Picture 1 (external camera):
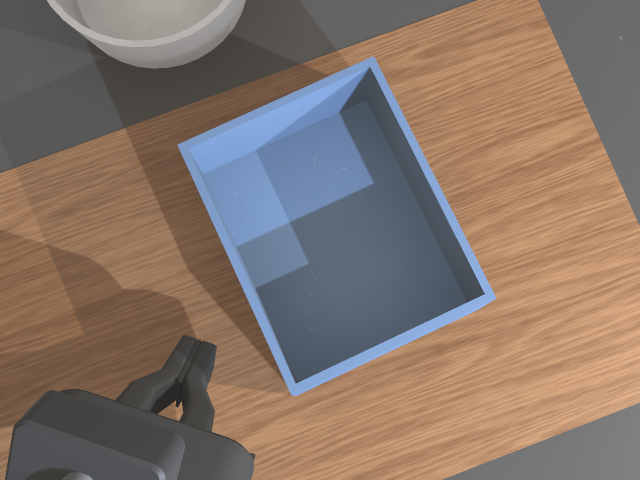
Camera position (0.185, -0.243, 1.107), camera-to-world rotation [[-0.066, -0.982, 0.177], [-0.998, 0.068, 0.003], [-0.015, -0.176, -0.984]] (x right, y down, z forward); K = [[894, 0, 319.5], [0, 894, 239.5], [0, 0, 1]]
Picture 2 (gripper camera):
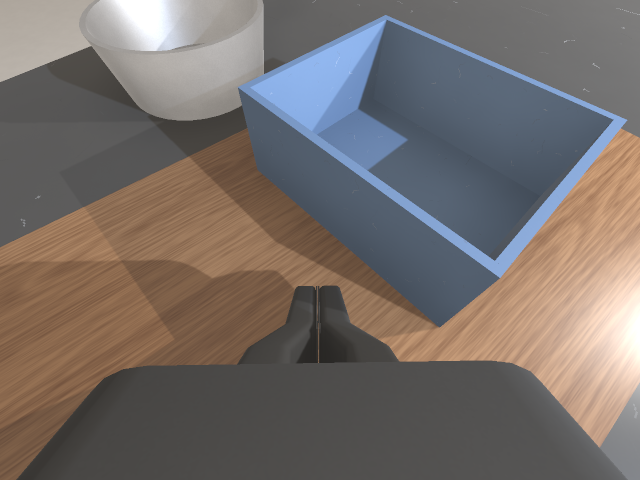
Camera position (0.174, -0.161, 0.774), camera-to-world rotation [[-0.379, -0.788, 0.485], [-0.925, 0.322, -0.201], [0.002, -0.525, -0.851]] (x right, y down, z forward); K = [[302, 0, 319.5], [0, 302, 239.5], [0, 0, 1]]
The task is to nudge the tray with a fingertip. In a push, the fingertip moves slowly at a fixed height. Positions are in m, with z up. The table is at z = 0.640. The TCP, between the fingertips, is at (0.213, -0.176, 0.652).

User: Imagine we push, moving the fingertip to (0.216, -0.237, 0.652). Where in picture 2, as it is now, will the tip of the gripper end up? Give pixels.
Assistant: (436, 253)

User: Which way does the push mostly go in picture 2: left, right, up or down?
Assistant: right

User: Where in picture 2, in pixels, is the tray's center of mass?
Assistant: (405, 159)

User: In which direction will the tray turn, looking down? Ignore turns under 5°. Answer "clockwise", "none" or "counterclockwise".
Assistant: counterclockwise
